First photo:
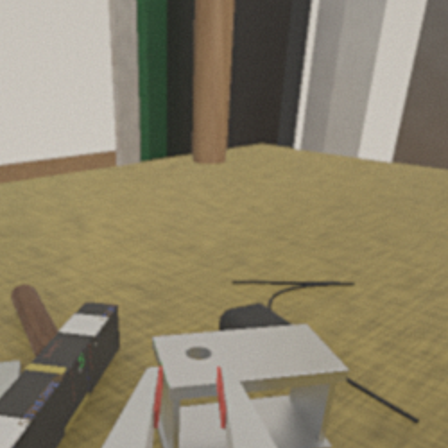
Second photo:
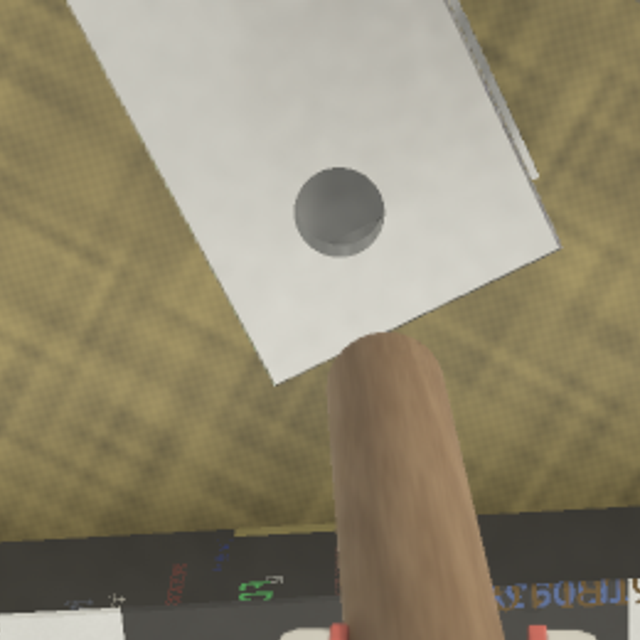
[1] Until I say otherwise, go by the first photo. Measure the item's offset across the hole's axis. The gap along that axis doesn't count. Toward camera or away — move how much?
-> 5.6 mm away from the camera.

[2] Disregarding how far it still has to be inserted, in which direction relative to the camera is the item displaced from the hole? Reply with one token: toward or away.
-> toward

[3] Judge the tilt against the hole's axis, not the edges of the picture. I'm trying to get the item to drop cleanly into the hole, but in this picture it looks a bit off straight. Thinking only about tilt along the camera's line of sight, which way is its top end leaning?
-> Toward the camera

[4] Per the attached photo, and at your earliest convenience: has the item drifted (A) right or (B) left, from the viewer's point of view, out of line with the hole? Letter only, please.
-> A
